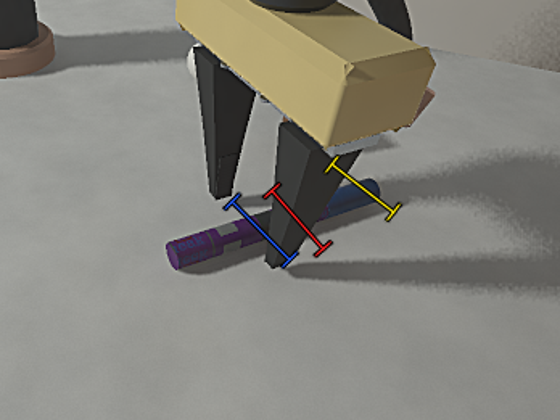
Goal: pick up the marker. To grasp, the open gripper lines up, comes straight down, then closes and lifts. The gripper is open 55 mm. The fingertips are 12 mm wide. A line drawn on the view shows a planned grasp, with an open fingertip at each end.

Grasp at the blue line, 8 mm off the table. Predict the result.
It's held firmly, and lifts cleanly.
